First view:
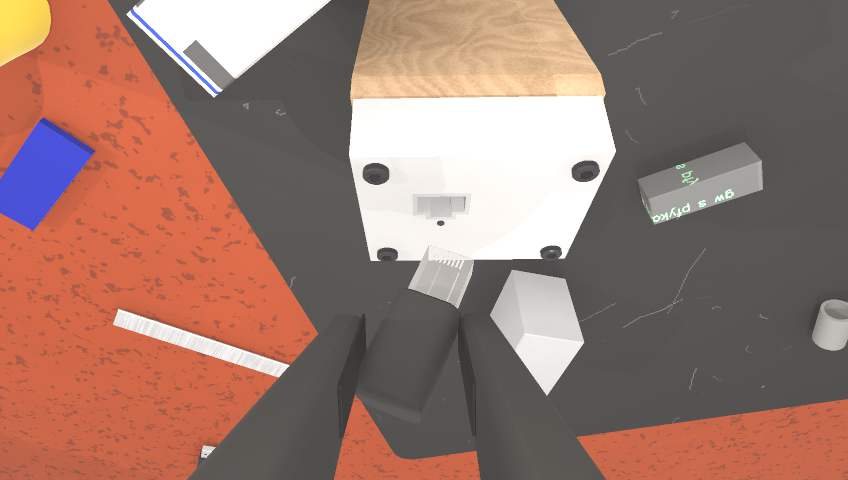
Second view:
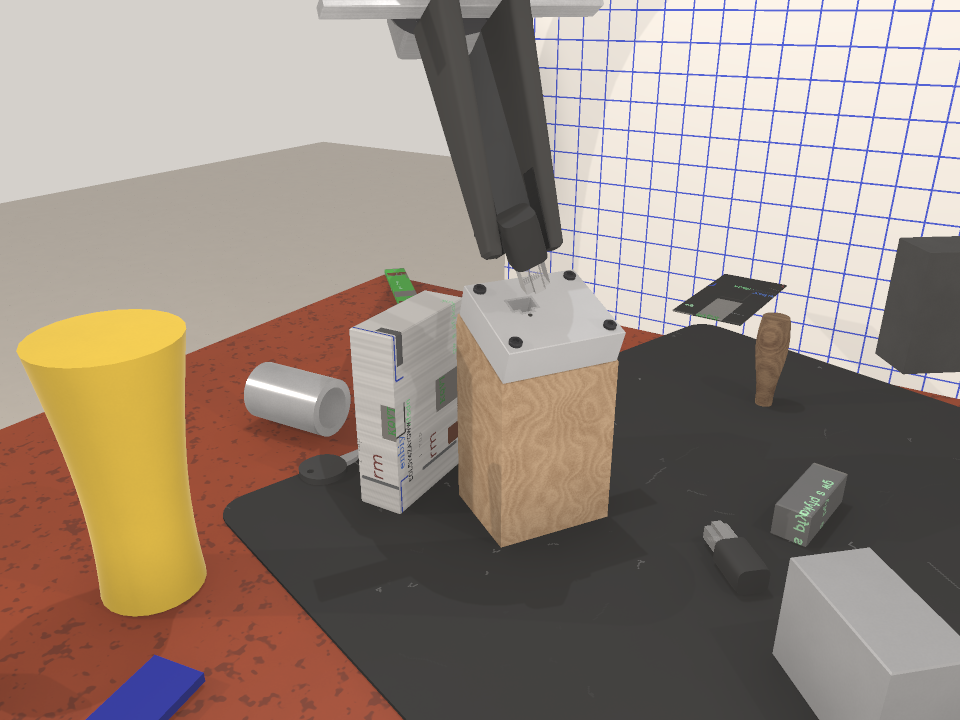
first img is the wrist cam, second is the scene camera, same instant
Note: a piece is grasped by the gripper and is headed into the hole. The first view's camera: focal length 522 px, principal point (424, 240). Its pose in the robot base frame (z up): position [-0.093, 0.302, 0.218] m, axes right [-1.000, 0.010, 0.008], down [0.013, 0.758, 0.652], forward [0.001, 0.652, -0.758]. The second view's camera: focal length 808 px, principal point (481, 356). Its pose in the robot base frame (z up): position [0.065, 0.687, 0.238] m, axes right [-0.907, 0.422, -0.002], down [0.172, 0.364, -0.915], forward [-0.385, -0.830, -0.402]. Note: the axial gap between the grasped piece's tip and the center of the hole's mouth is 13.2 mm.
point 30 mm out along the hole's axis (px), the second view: (533, 249)
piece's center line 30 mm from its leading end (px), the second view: (520, 231)
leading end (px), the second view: (535, 285)
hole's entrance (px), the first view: (441, 204)
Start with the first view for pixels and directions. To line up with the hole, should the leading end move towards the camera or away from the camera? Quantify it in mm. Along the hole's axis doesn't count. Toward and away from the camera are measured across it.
towards, 4.6 mm
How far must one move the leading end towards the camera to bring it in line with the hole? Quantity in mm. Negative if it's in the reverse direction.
4.6
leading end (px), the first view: (450, 259)
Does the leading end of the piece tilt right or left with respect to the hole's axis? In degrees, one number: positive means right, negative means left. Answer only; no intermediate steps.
22
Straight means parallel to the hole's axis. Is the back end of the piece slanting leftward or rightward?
It slants leftward.
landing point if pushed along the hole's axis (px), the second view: (530, 309)
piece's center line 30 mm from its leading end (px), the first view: (403, 366)
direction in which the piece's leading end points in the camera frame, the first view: [0.37, -0.74, 0.55]
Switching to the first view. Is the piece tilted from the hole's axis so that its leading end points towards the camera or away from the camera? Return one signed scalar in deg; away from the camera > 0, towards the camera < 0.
8
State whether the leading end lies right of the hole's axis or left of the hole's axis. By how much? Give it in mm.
right, 1.8 mm
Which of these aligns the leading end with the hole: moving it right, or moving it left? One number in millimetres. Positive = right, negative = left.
-1.8
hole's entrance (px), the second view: (522, 303)
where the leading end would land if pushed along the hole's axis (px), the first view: (449, 214)
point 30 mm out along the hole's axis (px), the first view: (445, 316)
